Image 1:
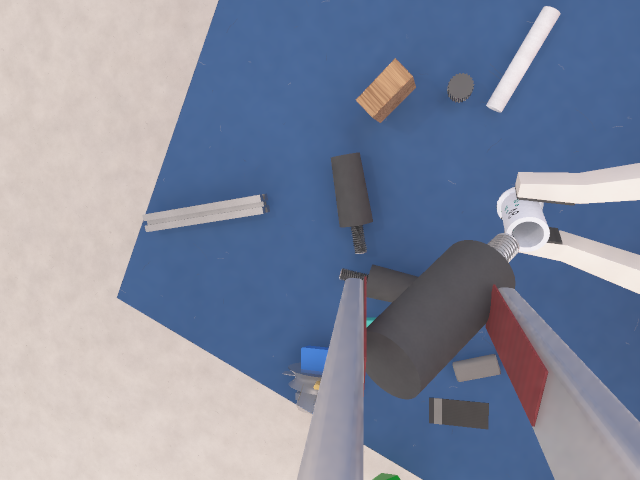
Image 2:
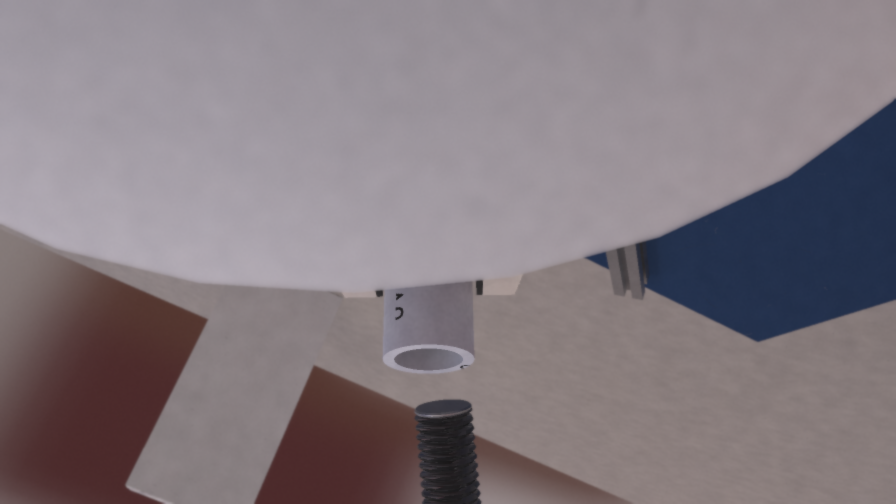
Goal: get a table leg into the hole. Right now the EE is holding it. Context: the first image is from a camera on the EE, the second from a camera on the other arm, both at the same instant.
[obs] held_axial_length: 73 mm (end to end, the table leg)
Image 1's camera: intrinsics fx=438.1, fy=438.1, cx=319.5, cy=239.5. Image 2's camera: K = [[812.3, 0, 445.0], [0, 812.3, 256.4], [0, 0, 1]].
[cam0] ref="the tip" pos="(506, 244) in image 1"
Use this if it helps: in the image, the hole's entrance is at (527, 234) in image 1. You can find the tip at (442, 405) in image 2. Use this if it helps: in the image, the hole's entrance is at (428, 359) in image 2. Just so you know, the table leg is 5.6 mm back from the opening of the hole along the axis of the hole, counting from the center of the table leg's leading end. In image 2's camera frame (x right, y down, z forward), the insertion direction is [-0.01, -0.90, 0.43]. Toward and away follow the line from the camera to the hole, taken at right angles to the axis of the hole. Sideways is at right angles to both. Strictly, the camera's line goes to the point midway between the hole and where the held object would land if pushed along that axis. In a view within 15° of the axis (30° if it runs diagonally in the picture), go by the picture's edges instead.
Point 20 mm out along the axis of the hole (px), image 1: (535, 263)
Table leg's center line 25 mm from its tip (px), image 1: (473, 277)
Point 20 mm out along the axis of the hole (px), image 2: (428, 486)
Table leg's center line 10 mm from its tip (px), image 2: (448, 464)
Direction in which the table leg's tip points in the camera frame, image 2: [-0.09, -0.99, -0.05]
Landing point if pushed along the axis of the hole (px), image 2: (442, 373)
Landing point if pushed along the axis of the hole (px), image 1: (505, 237)
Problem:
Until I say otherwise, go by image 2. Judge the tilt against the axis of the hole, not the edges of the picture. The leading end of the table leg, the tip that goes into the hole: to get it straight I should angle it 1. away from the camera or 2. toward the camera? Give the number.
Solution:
1
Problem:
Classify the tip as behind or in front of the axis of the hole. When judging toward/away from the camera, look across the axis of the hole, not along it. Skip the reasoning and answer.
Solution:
Behind
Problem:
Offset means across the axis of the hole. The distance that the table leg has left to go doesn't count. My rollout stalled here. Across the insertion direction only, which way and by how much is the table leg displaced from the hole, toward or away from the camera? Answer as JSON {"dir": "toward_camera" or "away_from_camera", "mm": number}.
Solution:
{"dir": "away_from_camera", "mm": 7.4}
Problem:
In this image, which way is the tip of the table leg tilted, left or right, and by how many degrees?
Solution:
Left, 5 degrees
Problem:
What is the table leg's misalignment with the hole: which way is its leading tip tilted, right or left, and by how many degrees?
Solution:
Left, 5 degrees
